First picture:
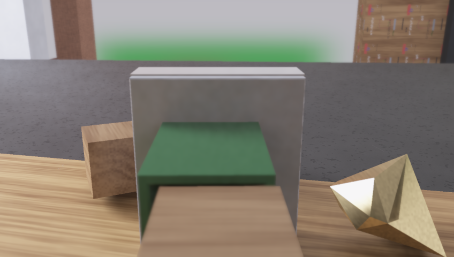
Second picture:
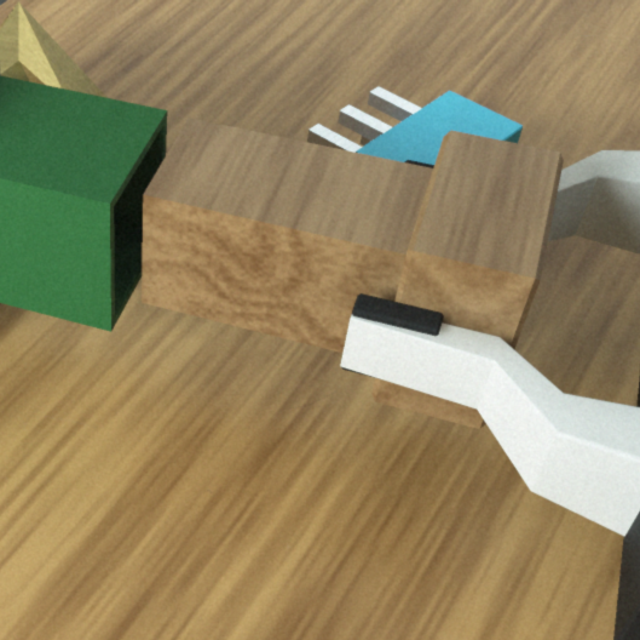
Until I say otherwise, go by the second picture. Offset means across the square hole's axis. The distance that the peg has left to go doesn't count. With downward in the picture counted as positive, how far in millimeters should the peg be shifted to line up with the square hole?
+3.4 mm
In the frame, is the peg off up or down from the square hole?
up
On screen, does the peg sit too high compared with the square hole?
Yes
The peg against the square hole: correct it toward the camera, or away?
toward the camera
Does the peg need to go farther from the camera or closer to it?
Closer to the camera, by 1.2 mm.
